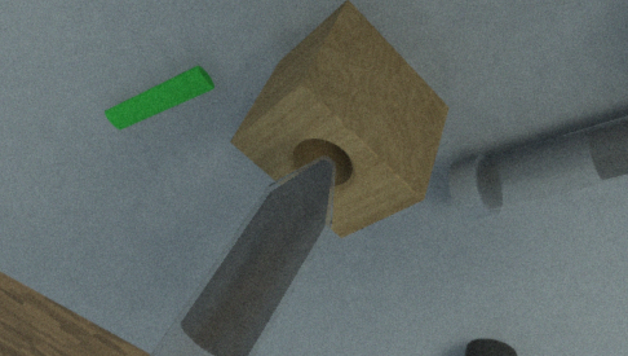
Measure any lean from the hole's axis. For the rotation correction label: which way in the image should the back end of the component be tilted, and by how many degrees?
Right, 7°

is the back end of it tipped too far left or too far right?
left

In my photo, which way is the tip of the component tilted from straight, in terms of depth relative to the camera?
Toward the camera

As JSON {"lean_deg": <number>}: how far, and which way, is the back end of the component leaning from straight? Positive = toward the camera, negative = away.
{"lean_deg": -7}

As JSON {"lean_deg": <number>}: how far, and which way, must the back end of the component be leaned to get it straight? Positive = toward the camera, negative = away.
{"lean_deg": 7}

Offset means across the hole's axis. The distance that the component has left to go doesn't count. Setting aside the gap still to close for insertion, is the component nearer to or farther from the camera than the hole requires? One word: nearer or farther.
nearer

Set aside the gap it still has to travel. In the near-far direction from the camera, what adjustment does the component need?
Move it farther from the camera.

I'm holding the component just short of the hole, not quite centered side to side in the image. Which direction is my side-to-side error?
Rightward.
